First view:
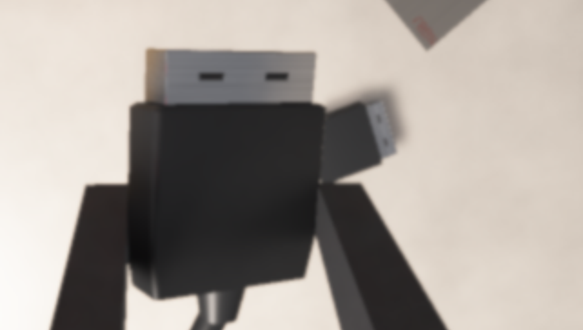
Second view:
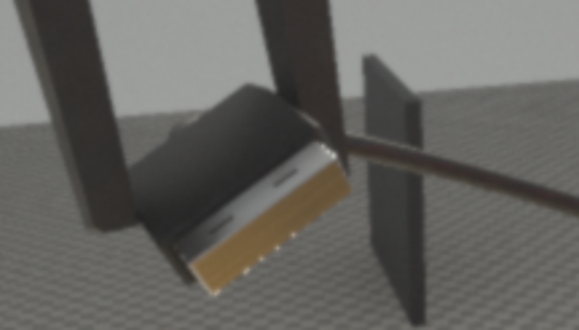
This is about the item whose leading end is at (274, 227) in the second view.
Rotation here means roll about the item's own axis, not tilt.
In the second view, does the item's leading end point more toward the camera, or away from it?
Toward
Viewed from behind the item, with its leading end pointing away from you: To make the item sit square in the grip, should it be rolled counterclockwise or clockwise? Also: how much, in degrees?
28° counterclockwise
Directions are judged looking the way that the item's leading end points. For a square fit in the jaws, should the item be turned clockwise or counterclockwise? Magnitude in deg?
28° counterclockwise
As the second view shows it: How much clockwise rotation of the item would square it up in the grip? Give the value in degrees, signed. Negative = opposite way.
28
